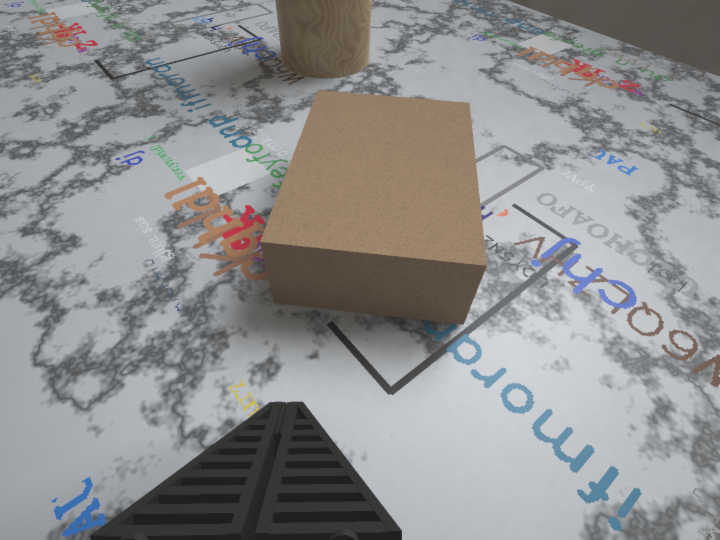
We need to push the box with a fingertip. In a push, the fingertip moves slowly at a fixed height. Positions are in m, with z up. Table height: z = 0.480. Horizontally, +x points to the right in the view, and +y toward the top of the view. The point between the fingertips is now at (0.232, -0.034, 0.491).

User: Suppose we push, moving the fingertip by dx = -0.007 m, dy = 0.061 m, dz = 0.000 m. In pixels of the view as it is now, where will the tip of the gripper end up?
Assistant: (287, 260)

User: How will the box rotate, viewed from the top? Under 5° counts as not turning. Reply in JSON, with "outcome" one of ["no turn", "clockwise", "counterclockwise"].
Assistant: {"outcome": "clockwise"}

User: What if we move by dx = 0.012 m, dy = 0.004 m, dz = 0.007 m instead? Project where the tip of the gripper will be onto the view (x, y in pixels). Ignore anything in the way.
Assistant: (327, 394)
